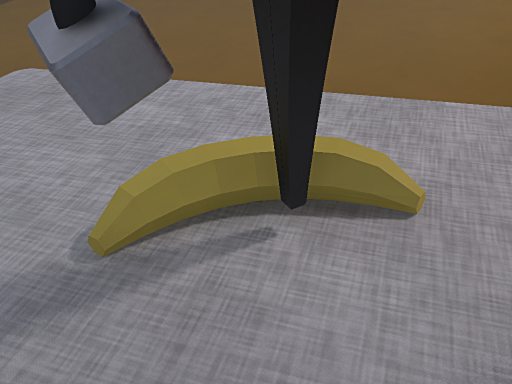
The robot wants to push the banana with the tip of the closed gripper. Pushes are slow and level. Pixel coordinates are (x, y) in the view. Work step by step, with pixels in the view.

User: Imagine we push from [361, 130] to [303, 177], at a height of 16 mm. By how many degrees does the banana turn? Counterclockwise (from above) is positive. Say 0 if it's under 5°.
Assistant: Center of mass: [255, 179]
Looking along the push, its line passes 22 mm left of the center of mass.
Pushing on the left turns it clockwise.
Answer: -19
